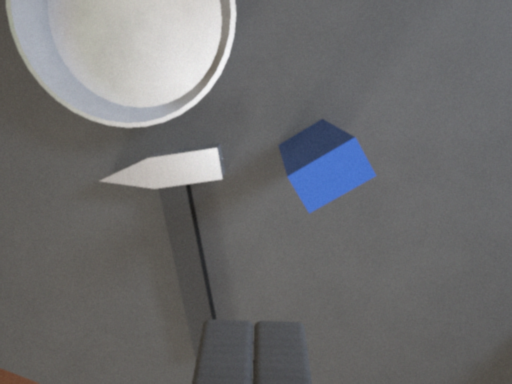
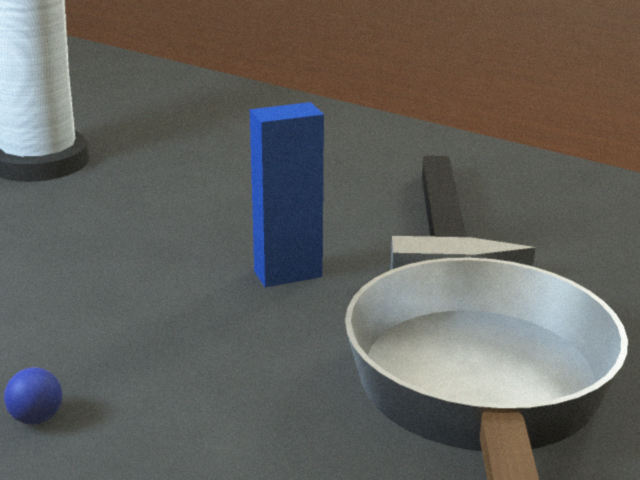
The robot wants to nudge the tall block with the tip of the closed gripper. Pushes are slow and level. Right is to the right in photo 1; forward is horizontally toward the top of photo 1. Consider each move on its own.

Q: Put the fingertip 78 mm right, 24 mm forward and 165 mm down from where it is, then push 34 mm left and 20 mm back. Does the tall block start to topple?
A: Yes

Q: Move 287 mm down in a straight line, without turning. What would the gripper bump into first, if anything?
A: The tall block
